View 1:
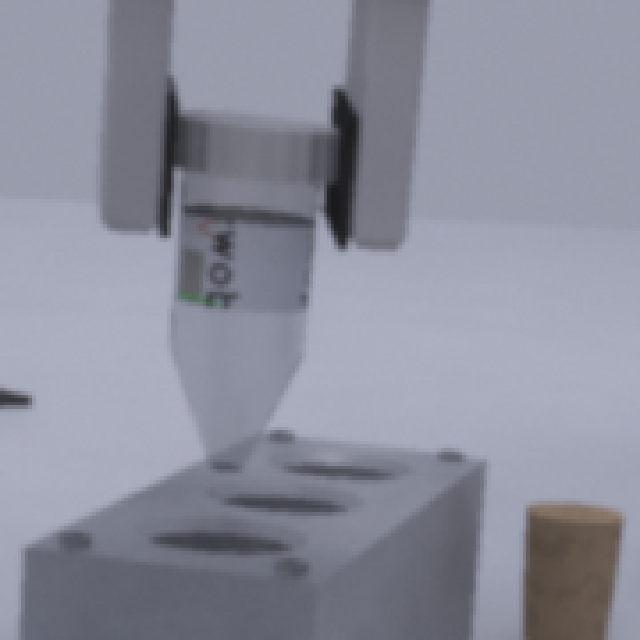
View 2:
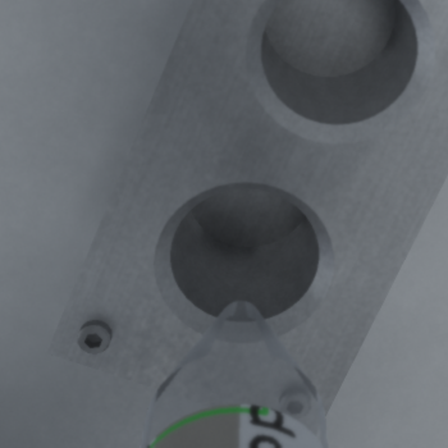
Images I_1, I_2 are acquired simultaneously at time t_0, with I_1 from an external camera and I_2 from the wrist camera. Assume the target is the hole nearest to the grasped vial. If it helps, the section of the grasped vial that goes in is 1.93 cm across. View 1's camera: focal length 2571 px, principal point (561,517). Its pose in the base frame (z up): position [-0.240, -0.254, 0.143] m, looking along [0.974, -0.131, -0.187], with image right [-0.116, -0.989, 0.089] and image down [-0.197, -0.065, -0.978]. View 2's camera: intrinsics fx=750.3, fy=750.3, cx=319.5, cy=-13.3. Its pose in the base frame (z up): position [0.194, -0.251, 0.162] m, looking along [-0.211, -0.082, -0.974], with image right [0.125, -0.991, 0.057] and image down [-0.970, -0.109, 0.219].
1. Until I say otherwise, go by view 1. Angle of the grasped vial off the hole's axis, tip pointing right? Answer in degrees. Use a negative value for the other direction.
-1
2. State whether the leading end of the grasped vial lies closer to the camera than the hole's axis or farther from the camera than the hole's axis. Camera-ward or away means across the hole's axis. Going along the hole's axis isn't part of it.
Closer
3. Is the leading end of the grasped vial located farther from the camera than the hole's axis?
No
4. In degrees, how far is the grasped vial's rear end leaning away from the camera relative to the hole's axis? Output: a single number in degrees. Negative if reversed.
-2
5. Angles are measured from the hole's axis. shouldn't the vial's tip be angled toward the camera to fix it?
yes
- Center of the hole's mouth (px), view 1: (221,534)
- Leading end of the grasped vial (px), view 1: (225,467)
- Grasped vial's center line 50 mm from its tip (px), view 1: (256,122)
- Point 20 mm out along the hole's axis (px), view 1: (230,399)
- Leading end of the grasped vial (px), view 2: (240,316)
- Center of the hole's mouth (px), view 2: (244,264)
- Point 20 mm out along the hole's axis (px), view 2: (237,363)
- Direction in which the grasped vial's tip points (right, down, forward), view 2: [-0.07, -0.25, 0.96]
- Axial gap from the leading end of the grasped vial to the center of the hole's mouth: 10.1 mm
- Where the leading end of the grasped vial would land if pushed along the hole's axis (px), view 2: (243,271)
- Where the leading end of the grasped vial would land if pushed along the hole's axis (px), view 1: (221,536)
